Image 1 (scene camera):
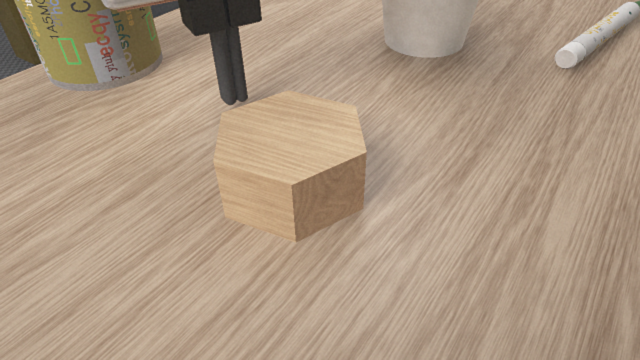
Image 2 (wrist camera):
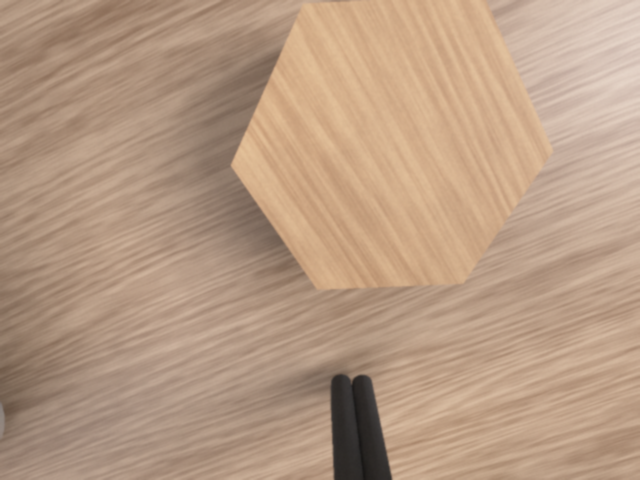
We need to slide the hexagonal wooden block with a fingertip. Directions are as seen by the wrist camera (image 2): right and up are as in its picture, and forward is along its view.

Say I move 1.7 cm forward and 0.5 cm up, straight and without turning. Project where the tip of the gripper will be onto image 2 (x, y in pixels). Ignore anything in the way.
(346, 357)

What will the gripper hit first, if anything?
The table
